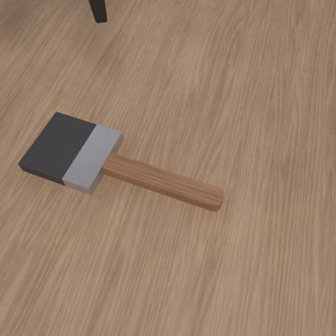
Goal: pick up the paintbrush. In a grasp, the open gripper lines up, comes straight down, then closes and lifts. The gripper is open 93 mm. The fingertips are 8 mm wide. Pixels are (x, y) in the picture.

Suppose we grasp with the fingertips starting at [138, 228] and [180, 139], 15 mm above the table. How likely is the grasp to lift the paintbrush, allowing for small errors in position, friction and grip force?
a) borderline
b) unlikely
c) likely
b
